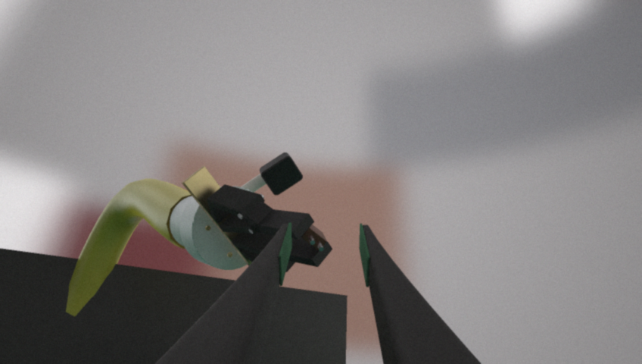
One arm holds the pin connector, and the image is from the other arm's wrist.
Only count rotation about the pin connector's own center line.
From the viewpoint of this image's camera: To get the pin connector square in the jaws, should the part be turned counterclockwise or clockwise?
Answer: Clockwise
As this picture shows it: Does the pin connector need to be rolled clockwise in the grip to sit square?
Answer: Yes
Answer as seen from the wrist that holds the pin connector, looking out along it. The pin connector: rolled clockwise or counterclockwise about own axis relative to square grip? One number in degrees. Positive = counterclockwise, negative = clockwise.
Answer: -16.2
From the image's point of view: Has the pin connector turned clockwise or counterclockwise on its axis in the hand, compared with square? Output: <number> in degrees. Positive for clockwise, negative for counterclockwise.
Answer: -16.2
